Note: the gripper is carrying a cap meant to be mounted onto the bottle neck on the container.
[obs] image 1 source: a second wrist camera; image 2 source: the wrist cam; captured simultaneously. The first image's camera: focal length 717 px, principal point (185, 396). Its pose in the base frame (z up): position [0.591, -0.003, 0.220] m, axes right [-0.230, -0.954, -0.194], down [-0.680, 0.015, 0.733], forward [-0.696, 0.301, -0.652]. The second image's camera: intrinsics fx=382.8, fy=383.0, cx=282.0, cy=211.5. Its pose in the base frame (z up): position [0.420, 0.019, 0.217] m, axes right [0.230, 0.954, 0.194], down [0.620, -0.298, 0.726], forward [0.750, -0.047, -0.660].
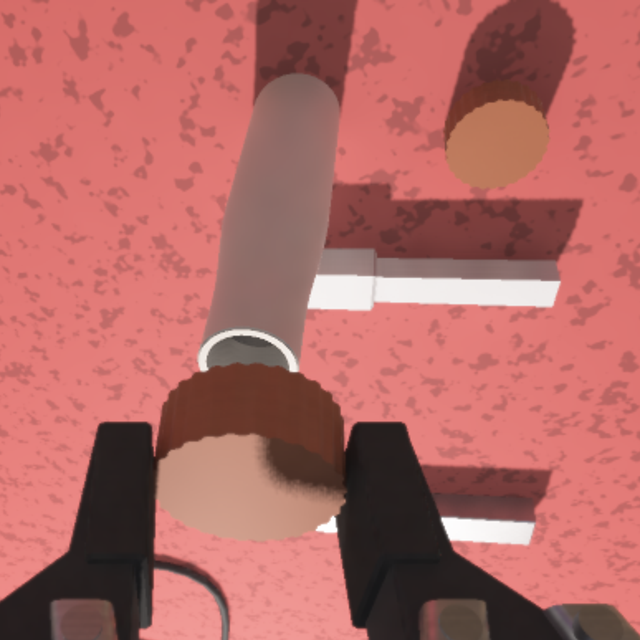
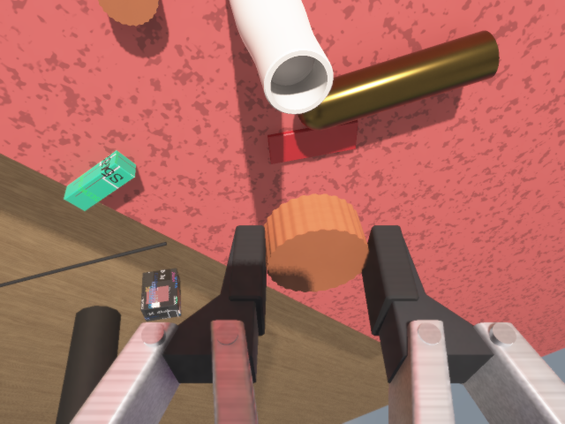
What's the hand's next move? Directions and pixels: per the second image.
Tilt the cap's tail end 4 degrees to the right and 3 degrees further from the camera, pivoting on its leading end. Move the cap 1.16 cm to the right and 2.27 cm nearer to the camera. Then slide it straight on.

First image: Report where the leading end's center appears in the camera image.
(251, 424)

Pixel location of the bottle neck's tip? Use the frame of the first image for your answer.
(247, 366)

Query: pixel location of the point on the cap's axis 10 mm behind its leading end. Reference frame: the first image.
(247, 478)

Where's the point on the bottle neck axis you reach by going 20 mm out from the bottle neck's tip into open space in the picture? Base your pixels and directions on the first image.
(233, 437)

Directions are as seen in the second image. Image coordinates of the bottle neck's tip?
(299, 84)

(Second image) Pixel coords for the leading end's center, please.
(311, 228)

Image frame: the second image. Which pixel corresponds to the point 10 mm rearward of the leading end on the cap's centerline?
(316, 256)

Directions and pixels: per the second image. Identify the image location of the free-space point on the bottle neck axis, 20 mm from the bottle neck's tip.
(315, 121)

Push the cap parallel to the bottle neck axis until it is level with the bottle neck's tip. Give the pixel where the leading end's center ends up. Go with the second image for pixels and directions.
(285, 150)

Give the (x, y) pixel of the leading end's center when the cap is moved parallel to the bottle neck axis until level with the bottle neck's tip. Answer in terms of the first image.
(277, 275)
